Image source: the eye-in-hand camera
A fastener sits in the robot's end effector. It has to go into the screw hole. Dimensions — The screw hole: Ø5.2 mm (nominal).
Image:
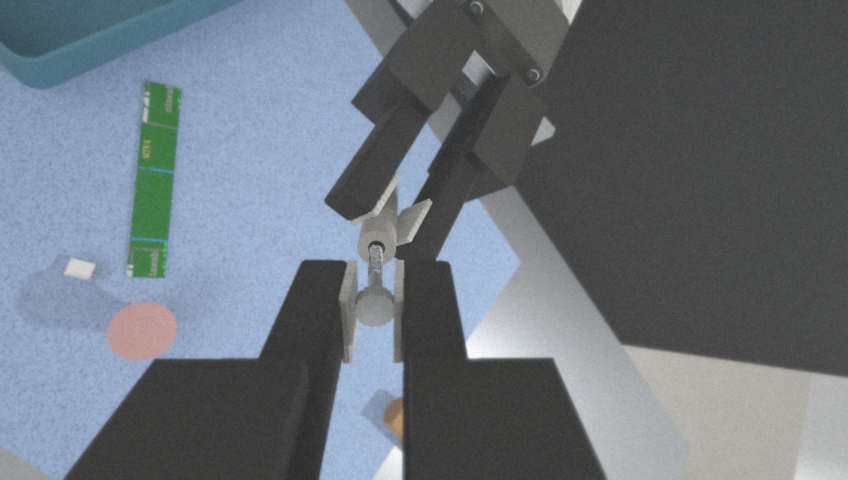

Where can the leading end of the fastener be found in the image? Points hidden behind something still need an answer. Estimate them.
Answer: [375, 250]

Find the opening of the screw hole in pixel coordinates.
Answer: [376, 248]

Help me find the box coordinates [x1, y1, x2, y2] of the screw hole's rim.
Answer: [367, 240, 385, 255]

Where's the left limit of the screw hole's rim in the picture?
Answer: [367, 247]

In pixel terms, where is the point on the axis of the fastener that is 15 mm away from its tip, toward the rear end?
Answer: [375, 279]

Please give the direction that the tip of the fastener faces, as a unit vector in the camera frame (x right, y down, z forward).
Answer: [-0.09, -0.48, 0.87]

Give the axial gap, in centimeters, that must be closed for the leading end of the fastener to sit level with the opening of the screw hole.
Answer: 0.50 cm

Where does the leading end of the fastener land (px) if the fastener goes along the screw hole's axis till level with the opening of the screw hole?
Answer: [376, 242]

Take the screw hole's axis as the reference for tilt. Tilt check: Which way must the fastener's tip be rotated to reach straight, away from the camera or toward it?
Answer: The tip must be rotated 2° away from the camera.

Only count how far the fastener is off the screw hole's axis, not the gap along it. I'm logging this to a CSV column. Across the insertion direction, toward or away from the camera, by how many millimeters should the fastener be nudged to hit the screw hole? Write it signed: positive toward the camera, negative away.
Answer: -1.9

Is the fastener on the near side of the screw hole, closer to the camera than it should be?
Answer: Yes

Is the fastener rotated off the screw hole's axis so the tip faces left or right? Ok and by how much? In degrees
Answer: 3° left

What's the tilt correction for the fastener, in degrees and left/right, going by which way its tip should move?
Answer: 3° right
